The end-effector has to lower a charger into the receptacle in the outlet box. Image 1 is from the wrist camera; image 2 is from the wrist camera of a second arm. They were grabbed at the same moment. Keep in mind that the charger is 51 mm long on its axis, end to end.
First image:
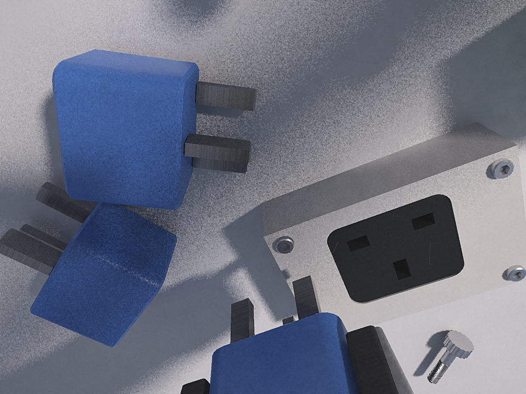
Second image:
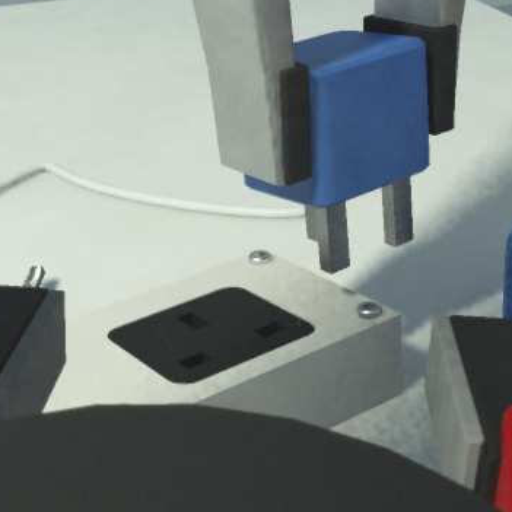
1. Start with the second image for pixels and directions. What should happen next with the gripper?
Tilt the charger's tail end 2 degrees to the right, pivoting on its leading end. Move the charger 34.0 mm to the left and 25.7 mm toward the viewer. Then slide it straight in.
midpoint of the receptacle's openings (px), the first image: (397,253)
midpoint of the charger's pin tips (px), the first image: (283,310)
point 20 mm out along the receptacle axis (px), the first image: (419,295)
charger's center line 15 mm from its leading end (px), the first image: (288,348)
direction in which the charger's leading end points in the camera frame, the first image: [-0.05, -0.50, 0.86]
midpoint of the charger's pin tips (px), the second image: (342,247)
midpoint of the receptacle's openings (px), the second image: (210,331)
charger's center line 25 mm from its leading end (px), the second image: (335,154)
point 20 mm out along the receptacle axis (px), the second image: (203,255)
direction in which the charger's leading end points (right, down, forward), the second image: [0.12, 0.90, 0.42]
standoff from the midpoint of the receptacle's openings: 8.7 mm
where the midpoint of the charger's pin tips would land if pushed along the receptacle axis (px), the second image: (343,278)
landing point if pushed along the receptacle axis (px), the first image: (281,292)

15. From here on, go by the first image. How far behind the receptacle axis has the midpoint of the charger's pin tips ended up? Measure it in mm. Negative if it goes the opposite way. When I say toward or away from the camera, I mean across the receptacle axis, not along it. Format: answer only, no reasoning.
+4.1

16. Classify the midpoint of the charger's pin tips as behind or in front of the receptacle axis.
behind
